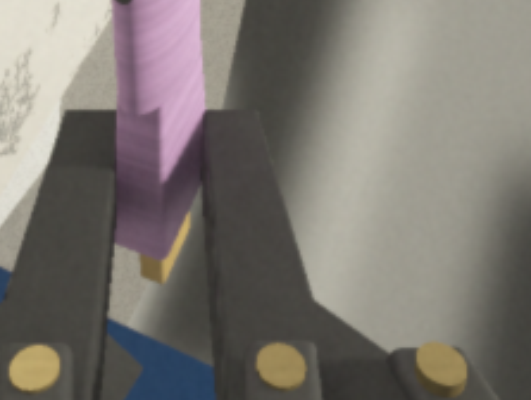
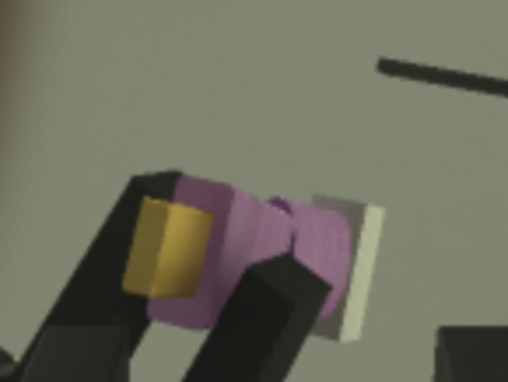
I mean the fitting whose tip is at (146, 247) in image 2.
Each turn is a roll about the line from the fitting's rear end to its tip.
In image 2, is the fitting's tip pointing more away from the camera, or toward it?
toward

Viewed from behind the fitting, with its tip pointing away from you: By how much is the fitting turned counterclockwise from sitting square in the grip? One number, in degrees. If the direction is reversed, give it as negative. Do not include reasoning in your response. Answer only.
-23

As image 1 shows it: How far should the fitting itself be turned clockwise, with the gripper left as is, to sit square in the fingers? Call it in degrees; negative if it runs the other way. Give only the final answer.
-23

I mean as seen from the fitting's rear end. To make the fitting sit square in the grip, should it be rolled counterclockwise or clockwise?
counterclockwise

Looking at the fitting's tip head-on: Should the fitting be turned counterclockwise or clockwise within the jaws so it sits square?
clockwise
